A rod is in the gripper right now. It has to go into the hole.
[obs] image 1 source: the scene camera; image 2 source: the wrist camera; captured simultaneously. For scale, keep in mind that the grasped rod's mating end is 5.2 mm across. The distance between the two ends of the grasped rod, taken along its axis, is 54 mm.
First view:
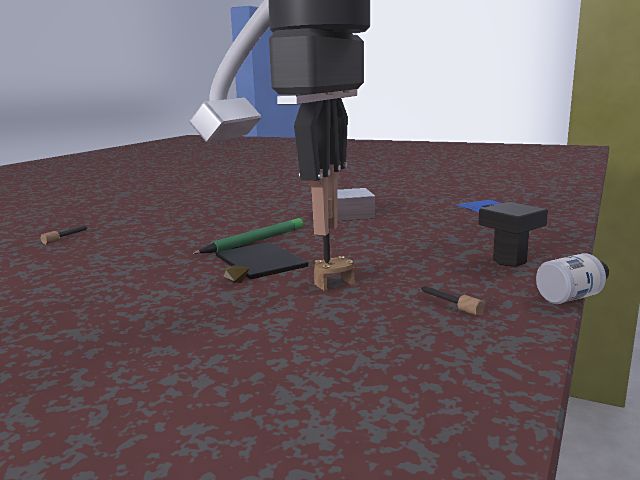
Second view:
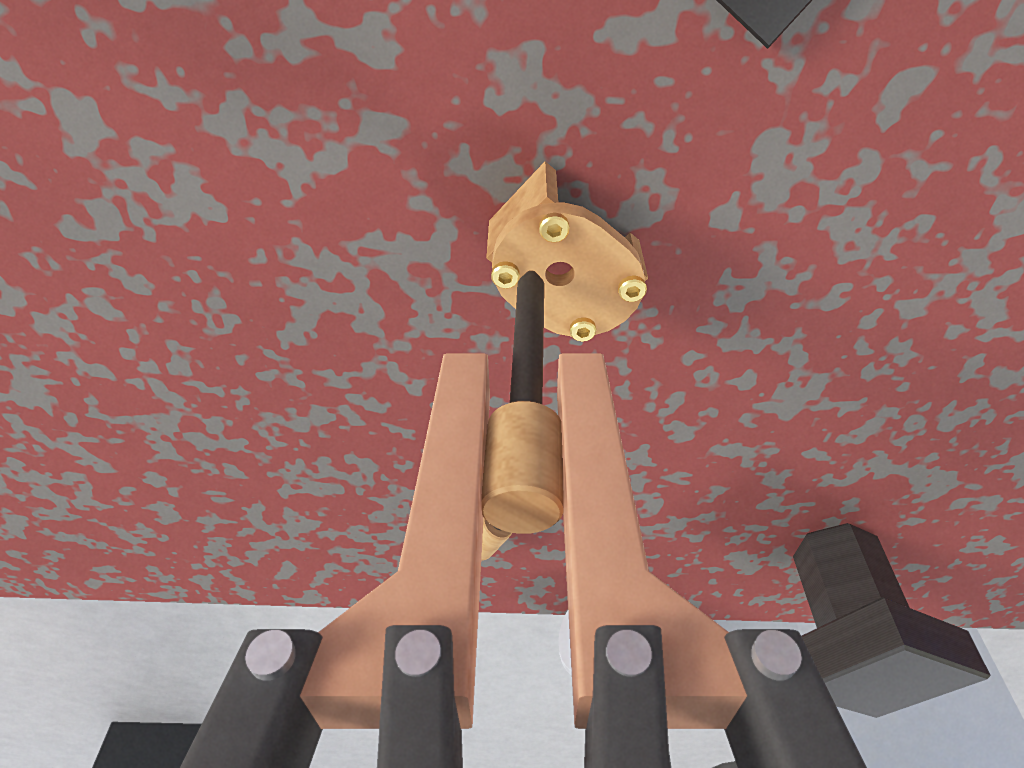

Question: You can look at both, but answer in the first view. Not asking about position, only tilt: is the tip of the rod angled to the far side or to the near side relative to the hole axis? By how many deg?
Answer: Far side, 2 degrees
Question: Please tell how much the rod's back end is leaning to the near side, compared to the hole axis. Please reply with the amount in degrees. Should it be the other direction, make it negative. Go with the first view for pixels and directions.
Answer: 2
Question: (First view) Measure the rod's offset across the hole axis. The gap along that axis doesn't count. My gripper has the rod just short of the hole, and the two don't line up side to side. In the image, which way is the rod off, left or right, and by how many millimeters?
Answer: Left, 3.5 mm
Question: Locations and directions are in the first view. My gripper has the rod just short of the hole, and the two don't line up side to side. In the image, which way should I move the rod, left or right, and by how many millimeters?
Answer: Right, 3.5 mm
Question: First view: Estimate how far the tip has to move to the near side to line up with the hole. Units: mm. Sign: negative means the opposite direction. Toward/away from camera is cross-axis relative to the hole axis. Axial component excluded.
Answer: -4.7
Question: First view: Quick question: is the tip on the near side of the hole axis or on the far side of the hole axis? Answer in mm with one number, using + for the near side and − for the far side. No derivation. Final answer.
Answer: 4.7
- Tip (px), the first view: (327, 262)
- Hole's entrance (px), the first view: (331, 263)
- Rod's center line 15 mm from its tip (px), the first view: (326, 245)
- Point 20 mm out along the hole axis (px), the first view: (330, 240)
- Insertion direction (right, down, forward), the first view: [0.03, 0.96, 0.29]
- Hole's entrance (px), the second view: (559, 274)
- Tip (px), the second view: (531, 275)
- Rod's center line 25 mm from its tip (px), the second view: (527, 364)
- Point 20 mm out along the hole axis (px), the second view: (564, 340)
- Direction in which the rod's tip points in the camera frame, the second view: [0.03, -0.70, 0.71]
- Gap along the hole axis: 2.3 mm
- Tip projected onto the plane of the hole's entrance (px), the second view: (531, 268)
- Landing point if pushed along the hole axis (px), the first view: (327, 265)
